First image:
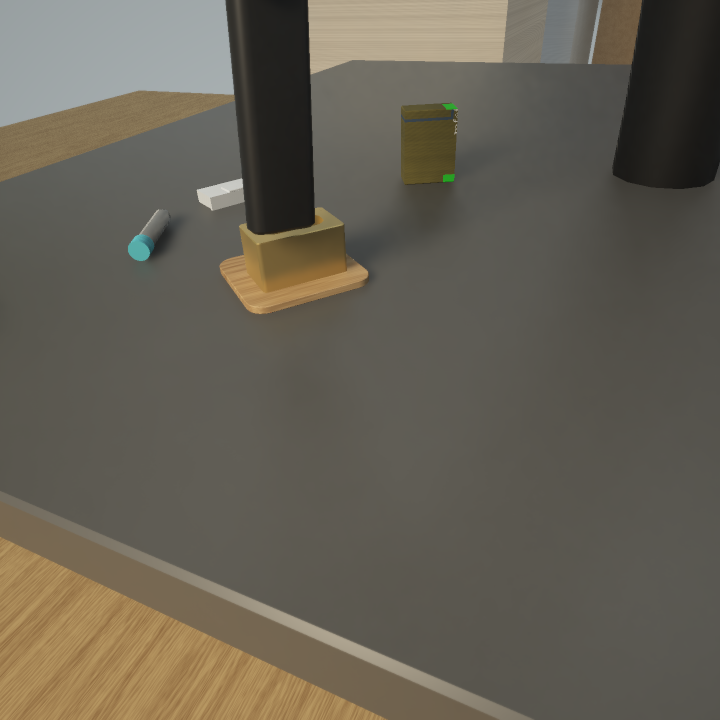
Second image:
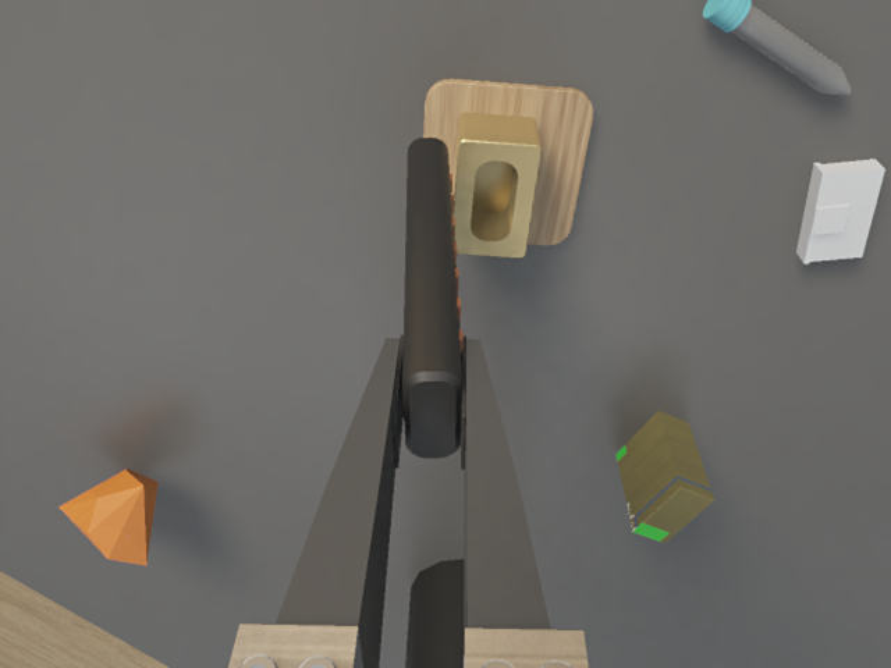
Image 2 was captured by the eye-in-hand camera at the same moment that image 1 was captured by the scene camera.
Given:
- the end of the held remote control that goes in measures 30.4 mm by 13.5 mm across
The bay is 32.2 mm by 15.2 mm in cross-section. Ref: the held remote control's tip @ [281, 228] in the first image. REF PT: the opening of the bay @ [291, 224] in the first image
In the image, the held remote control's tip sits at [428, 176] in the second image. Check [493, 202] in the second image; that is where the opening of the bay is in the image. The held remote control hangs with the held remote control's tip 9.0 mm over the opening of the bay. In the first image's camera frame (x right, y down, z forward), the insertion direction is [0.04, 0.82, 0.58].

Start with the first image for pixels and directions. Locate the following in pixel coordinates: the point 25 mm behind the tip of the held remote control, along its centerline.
[278, 169]
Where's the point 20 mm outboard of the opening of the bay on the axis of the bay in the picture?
[286, 183]
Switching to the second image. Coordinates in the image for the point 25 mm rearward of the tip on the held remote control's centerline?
[429, 218]
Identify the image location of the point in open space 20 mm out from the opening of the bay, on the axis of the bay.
[495, 230]
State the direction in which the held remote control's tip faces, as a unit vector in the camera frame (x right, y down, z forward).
[-0.03, -0.68, 0.73]
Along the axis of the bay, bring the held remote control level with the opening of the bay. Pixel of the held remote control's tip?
[429, 164]
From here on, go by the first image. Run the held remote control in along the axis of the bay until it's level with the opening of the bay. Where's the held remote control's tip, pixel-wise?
[284, 247]
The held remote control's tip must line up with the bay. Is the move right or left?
Right
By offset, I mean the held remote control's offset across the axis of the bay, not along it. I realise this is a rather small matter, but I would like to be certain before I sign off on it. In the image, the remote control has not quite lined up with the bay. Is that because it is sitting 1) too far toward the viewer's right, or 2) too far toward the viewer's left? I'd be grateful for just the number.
2
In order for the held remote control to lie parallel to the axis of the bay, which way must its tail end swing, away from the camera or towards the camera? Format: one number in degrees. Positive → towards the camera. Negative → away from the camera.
5
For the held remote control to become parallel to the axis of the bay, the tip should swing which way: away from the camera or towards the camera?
Away
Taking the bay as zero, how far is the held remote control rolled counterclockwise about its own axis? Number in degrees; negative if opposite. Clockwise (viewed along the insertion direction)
4
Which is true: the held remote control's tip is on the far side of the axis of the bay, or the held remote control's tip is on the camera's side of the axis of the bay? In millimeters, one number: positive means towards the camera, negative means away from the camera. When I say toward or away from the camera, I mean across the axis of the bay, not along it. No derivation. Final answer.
26.7
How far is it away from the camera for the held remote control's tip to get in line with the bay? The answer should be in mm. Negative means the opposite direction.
26.7
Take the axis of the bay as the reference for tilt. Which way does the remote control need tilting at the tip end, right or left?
Right
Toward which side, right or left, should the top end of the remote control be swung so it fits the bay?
left
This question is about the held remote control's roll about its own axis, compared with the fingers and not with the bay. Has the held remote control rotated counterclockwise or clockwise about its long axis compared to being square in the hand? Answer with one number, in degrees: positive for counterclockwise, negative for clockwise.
0
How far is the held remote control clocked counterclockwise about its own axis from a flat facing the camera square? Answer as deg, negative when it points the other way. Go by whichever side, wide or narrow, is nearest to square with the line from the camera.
23
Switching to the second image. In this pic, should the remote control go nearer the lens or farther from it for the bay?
Farther
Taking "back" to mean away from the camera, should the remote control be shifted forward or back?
back
